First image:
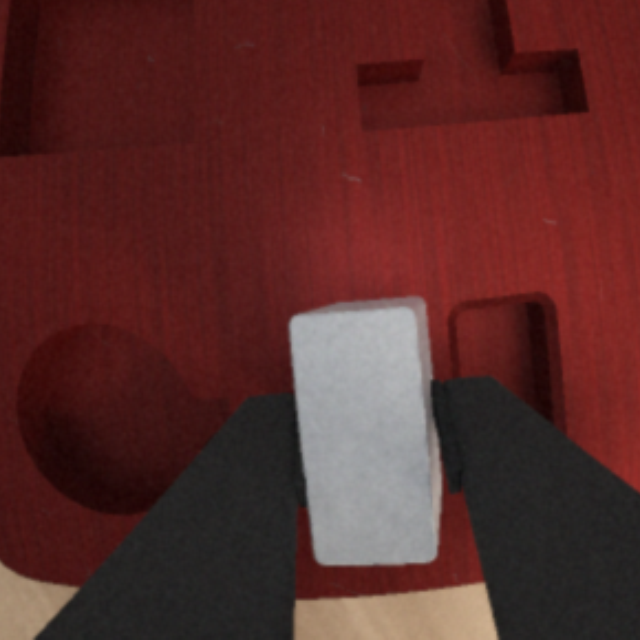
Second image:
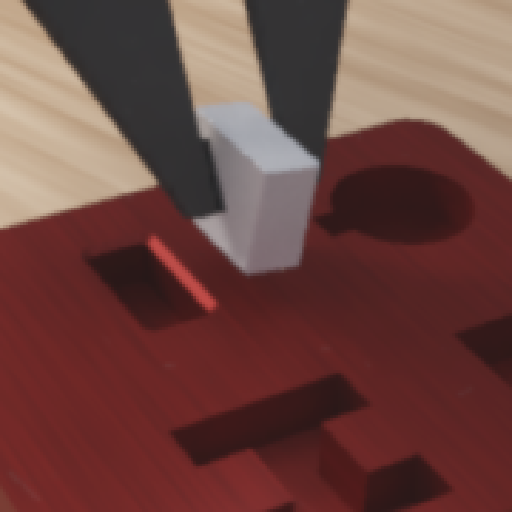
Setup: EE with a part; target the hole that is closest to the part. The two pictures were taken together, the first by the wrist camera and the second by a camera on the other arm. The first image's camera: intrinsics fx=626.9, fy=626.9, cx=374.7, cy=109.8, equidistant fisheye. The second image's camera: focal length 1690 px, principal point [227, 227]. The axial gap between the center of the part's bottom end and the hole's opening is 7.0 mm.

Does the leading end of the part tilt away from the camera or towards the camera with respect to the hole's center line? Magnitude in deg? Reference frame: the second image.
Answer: towards, 4.3°
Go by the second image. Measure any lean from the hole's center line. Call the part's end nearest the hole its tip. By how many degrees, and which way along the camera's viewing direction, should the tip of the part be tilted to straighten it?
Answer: 4.3° away from the camera
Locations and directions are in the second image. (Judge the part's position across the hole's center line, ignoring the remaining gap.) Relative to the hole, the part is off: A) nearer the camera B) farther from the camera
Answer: B
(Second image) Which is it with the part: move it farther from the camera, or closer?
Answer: Move it closer to the camera, 5.4 mm.
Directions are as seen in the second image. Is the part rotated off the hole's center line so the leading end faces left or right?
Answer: left
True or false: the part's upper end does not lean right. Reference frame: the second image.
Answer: false
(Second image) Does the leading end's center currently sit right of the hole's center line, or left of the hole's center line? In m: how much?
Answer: right, 0.0169 m
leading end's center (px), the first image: [386, 399]
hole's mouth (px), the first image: [510, 399]
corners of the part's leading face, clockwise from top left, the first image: [330, 303], [424, 295], [442, 490], [349, 494]
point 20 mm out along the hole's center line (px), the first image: [552, 431]
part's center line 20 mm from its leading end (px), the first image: [365, 441]
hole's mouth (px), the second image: [147, 279]
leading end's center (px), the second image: [238, 235]
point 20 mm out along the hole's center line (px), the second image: [148, 190]
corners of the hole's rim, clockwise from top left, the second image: [85, 252], [145, 235], [212, 308], [150, 327]
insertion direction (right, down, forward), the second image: [-0.03, 0.83, 0.56]
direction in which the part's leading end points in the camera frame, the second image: [-0.16, 0.86, 0.49]
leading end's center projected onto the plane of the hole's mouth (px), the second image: [236, 265]
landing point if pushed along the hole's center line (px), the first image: [384, 389]
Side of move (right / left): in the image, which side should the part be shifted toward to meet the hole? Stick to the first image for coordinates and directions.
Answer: Right
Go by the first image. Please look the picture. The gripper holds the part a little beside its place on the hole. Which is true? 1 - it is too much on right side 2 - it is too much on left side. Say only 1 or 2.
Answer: 2
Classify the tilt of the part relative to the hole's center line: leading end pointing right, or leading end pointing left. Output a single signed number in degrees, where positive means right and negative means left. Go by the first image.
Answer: 8.4
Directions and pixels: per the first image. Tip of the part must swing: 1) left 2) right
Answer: 1
